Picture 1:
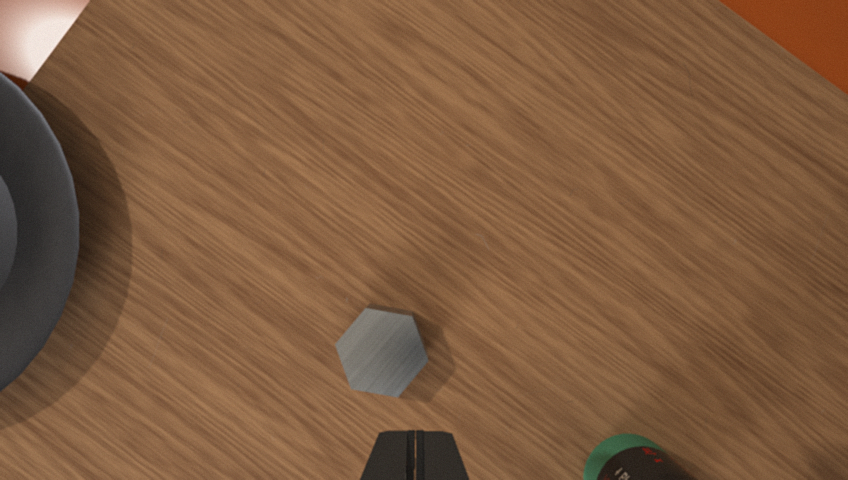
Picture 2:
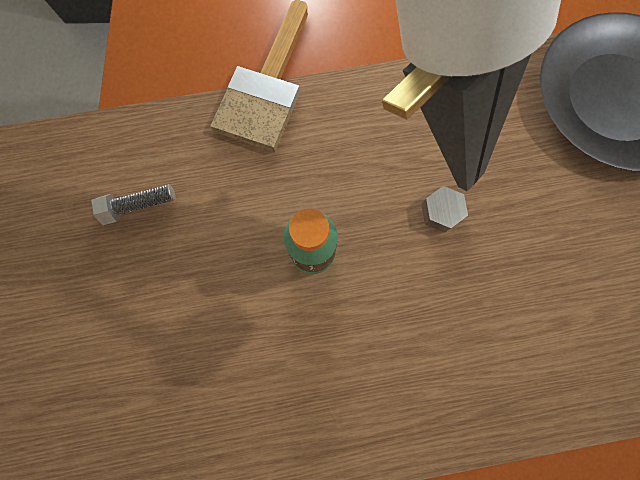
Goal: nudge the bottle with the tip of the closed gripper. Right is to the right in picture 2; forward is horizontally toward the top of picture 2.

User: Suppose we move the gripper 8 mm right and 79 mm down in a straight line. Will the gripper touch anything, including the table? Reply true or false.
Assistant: false
